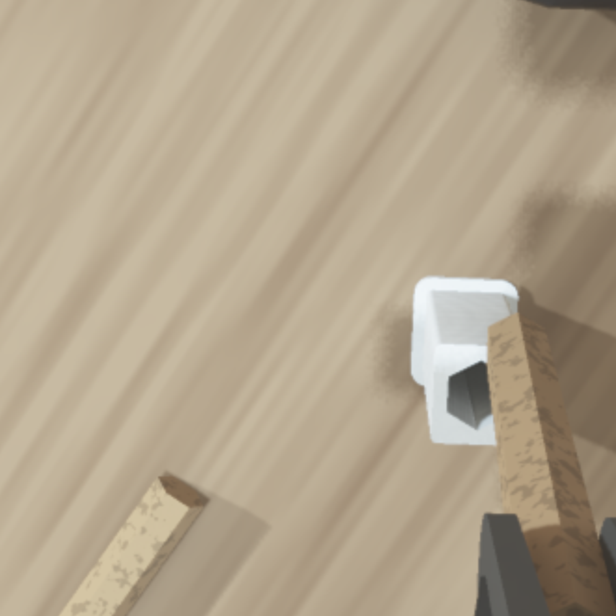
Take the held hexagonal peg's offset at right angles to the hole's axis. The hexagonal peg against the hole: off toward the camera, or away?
toward the camera
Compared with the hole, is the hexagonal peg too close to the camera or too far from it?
Too close
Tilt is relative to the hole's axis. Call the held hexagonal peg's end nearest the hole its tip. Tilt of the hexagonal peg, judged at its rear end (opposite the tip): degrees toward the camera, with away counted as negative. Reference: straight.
-2°
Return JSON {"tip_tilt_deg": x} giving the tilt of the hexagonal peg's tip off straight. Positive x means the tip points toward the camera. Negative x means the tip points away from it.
{"tip_tilt_deg": 2}
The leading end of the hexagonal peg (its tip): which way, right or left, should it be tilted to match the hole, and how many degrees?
Left, 3°
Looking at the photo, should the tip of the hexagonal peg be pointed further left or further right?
It should be pointed further left.
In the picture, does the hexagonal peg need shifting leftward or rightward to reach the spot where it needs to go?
It needs shifting leftward.
